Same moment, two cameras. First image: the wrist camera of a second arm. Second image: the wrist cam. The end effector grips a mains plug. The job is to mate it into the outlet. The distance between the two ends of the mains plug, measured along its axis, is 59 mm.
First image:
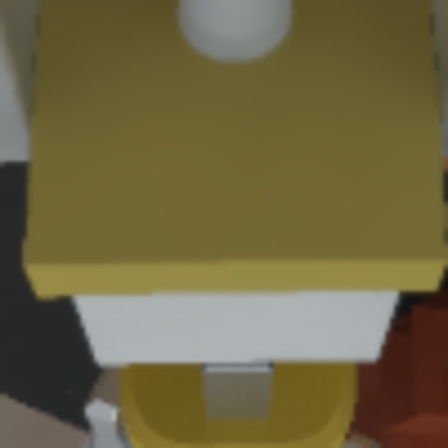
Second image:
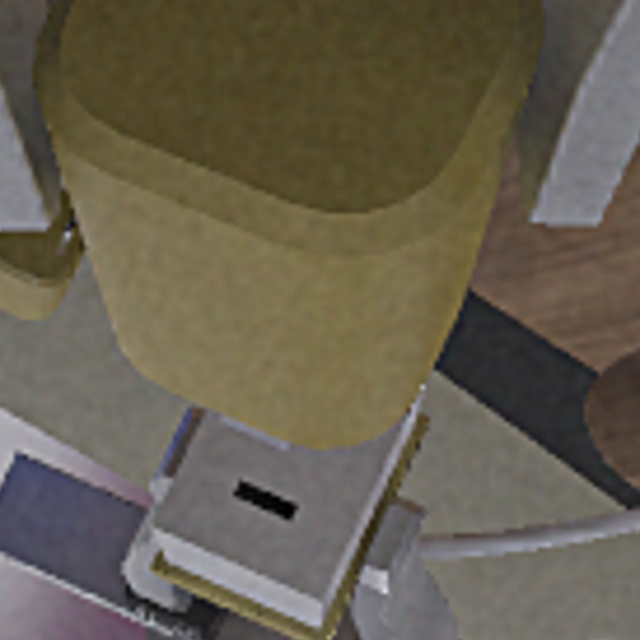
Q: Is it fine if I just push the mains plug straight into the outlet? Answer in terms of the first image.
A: Yes. It's lined up and straight, so guide it straight in.

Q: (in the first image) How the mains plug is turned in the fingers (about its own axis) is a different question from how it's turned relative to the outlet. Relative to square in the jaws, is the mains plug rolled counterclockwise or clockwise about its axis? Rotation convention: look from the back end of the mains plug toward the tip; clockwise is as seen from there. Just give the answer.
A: Clockwise
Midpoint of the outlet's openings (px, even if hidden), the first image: (235, 180)
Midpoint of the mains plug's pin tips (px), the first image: (236, 295)
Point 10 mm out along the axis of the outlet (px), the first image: (235, 229)
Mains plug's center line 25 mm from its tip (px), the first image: (236, 368)
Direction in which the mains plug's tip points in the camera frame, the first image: [0.08, -0.18, -0.98]
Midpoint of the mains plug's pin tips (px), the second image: (289, 368)
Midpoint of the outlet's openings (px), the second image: (290, 447)
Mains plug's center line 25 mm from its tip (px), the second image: (289, 261)
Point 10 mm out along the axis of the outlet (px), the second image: (290, 421)
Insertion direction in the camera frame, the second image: [-0.10, 0.17, 0.98]
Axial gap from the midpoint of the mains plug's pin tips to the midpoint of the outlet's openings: 26.7 mm
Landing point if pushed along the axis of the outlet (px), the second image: (290, 447)
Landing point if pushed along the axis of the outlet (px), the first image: (235, 180)
